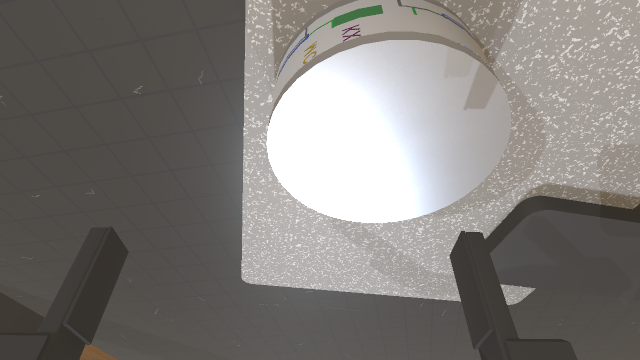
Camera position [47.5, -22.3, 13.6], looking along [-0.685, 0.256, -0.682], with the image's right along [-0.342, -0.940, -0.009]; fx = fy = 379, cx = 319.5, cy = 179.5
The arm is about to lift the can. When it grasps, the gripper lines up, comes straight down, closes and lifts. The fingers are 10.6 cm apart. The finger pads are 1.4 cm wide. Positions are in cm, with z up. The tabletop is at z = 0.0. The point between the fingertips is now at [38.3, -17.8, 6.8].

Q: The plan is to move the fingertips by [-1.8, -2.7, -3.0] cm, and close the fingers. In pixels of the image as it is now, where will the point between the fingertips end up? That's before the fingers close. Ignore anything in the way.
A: [375, 187]

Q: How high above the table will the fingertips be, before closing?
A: 3.8 cm

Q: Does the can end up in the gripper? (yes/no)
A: no
